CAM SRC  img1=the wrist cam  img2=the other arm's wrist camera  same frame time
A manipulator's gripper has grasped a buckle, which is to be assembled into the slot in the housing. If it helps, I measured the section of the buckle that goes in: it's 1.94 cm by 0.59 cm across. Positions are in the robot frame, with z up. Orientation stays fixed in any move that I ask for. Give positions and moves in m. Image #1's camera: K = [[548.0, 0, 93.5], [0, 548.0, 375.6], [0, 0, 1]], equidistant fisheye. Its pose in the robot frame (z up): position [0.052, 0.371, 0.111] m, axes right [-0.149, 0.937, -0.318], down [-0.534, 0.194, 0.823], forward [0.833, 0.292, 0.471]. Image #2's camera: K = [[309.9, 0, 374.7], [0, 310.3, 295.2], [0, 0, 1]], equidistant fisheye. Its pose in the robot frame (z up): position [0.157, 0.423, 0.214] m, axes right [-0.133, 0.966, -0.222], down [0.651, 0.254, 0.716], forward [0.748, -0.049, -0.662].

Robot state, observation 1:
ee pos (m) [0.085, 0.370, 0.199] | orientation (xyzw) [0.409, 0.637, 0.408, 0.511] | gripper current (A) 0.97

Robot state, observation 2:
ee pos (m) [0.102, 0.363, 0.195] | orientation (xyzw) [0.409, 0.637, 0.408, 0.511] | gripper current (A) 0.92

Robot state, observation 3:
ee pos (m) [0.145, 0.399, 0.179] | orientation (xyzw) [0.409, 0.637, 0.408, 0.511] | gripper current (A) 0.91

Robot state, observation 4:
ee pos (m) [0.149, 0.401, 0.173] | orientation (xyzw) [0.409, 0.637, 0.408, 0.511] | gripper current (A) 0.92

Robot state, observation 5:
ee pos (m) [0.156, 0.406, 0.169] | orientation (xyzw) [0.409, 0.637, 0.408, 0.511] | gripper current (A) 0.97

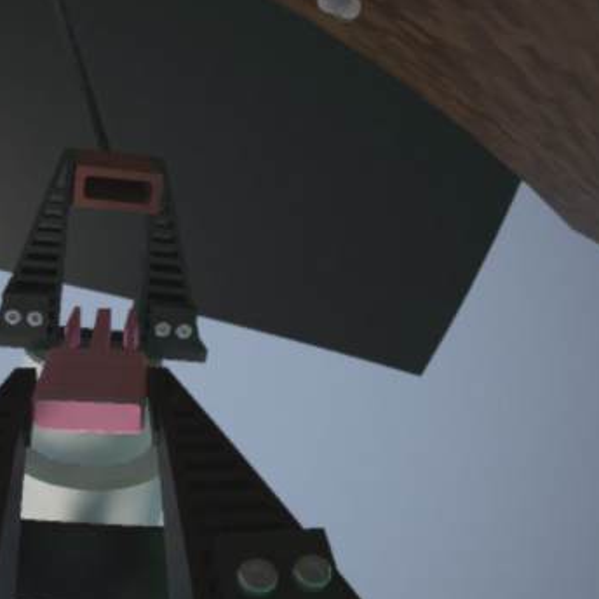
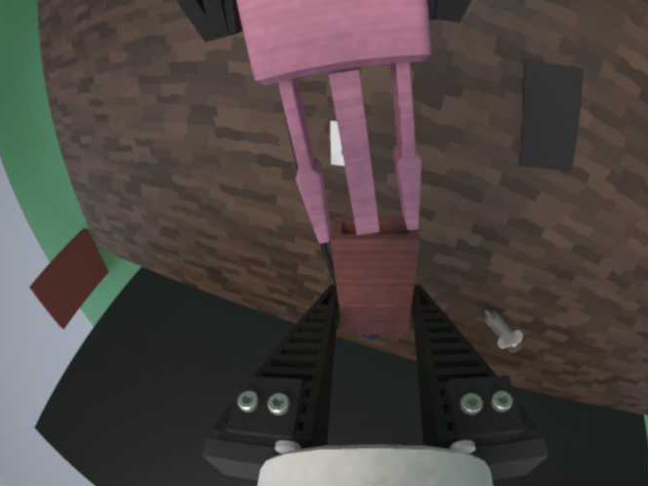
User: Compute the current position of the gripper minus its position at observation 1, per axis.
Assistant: [0.071, 0.036, -0.030]
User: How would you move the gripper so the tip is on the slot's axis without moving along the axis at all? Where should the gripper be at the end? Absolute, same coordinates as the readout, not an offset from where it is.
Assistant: [0.157, 0.400, 0.137]
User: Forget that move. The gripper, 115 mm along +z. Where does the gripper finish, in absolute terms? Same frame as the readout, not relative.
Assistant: [0.156, 0.406, 0.284]
